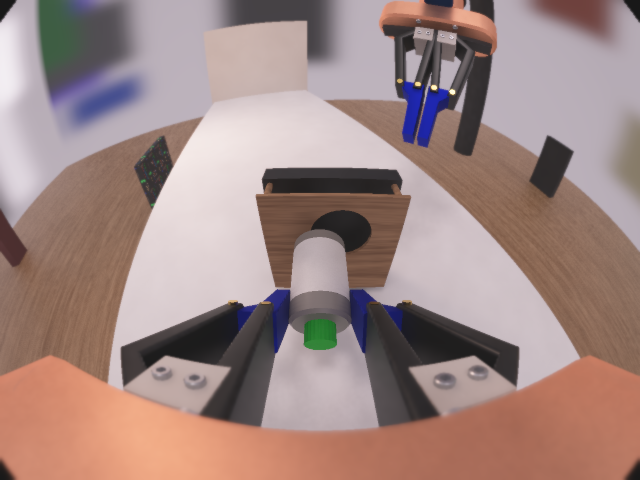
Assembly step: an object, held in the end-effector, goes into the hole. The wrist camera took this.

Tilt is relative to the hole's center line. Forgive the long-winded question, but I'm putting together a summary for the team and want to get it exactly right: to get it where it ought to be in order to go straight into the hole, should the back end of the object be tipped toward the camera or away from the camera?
Toward
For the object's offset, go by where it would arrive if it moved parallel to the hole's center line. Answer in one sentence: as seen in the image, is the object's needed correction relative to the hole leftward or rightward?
Its needed correction is rightward.
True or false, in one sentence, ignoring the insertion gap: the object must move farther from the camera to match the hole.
False, it must not move farther from the camera.
